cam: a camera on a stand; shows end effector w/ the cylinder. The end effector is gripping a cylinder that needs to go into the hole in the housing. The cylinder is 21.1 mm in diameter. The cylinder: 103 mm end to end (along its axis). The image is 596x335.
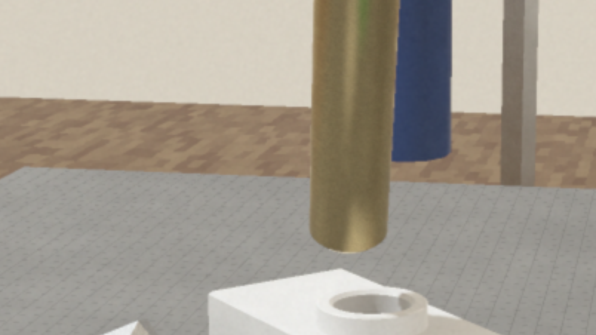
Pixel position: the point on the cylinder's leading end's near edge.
(347, 253)
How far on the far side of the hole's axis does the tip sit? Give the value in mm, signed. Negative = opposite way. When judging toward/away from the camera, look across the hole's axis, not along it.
-0.5
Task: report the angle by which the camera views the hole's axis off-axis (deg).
73 deg
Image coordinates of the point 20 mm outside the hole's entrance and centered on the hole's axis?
(372, 230)
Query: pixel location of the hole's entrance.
(372, 301)
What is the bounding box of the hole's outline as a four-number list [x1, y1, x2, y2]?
[333, 290, 411, 312]
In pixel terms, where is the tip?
(348, 233)
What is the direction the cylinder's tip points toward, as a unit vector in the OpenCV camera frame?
[-0.06, 0.81, 0.58]
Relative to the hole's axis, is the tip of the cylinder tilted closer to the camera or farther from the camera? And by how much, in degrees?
farther, 22 deg
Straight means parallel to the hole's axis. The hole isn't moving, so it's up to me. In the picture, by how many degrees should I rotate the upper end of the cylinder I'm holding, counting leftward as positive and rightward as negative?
2°
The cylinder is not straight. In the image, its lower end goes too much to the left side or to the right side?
left
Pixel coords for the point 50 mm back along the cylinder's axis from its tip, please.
(353, 74)
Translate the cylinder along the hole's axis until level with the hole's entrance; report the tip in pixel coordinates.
(348, 302)
